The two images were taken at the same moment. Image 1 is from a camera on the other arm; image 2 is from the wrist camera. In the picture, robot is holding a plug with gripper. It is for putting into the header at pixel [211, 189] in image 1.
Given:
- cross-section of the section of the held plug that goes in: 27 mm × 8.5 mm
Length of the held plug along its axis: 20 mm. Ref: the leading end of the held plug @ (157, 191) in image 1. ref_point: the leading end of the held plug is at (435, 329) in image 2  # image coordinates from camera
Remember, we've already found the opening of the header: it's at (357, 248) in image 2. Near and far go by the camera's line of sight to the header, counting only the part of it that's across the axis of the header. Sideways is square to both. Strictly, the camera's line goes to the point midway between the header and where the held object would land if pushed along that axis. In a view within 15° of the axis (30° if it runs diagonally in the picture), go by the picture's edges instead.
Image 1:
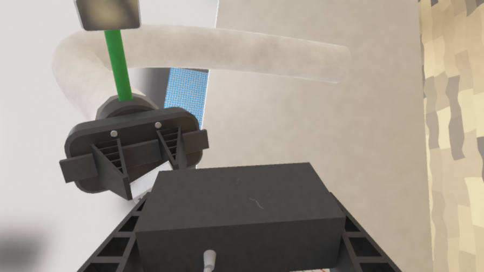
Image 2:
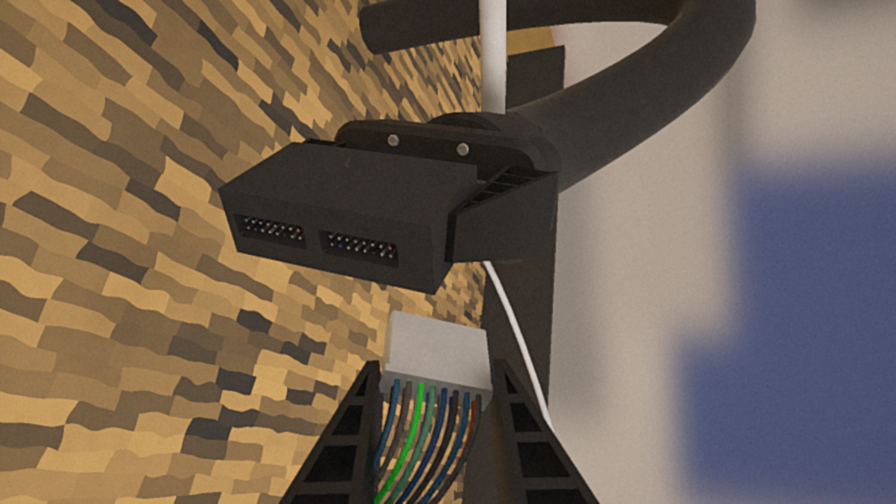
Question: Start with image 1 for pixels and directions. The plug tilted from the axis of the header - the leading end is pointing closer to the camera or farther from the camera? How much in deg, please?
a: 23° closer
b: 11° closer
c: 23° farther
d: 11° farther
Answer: b
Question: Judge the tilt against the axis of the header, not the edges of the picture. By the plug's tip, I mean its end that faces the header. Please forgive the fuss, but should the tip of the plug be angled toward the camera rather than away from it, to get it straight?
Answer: No
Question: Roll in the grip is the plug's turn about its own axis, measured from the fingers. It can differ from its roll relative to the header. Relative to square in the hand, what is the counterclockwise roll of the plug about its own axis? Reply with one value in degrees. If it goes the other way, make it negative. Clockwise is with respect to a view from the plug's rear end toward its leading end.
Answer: -19
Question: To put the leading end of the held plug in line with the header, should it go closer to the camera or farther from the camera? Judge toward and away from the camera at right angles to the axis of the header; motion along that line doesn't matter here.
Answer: Closer
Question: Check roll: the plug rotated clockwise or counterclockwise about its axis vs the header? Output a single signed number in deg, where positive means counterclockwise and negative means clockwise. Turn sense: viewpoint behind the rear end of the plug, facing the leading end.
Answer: -21
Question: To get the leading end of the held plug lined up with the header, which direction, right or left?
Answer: Right
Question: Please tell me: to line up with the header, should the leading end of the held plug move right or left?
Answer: Right
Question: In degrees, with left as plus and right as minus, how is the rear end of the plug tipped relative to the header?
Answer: +19°
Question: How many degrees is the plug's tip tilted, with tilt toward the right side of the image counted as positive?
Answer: 19°
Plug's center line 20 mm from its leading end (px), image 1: (152, 177)
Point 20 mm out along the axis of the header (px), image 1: (212, 170)
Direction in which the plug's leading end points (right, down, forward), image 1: [0.44, 0.25, -0.87]
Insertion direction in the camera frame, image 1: [0.08, 0.38, -0.92]
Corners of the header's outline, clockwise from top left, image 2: (317, 229), (396, 244), (399, 269), (322, 253)
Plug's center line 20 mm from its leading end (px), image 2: (436, 390)
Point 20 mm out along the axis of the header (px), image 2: (323, 286)
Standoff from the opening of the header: 17 mm
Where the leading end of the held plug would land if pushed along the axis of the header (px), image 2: (455, 293)
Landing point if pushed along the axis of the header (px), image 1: (151, 209)
